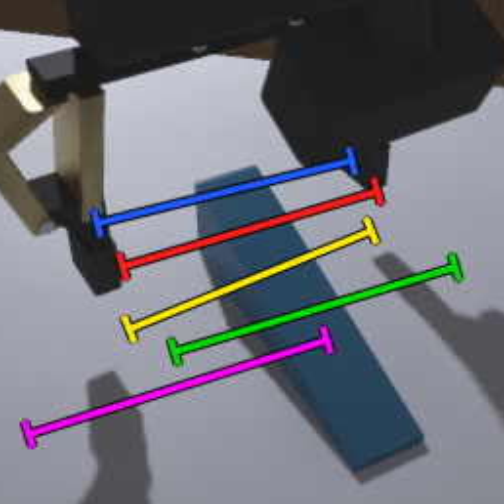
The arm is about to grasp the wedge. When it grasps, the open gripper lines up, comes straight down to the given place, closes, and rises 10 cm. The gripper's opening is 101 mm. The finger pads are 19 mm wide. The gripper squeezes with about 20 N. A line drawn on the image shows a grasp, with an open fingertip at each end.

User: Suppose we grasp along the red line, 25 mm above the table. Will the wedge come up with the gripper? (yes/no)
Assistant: yes
